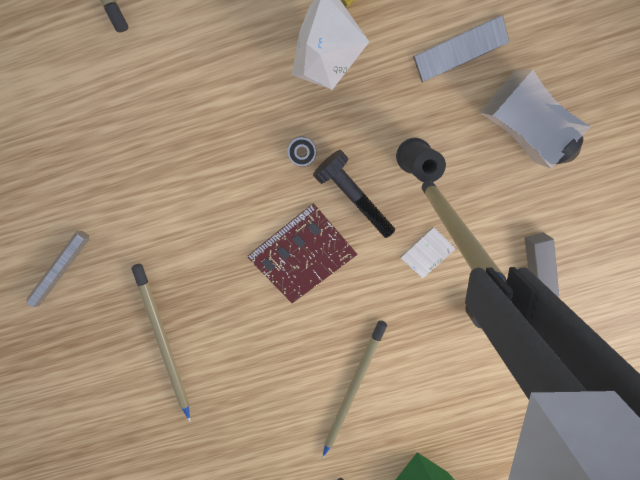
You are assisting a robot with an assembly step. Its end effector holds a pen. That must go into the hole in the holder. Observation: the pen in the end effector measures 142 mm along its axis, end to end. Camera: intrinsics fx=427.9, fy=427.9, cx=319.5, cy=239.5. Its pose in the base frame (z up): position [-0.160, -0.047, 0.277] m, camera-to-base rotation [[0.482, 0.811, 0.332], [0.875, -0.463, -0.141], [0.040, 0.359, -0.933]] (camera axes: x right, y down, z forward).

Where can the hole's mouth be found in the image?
[429, 166]
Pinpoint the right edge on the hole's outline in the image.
[436, 166]
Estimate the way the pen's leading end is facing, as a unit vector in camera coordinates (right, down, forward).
[0.07, -0.36, 0.93]
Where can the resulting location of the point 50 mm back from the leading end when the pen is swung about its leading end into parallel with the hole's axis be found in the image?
[456, 211]
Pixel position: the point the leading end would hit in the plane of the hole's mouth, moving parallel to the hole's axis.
[427, 186]
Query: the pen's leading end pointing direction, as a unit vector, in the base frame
[0.05, 0.10, -0.99]
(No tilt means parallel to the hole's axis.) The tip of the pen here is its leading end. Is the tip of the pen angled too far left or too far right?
Too far right
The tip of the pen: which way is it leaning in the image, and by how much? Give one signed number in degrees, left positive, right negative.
-6°
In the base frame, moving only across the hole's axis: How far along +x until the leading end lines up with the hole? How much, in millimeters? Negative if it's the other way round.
-10.0
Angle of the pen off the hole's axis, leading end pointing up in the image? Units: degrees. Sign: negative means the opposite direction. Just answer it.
0
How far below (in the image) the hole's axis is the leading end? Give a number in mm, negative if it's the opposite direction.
+11.4
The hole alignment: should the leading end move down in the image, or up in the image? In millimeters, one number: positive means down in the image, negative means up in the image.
-11.4
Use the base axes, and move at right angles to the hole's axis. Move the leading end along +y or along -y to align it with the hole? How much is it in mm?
+y, 5.5 mm
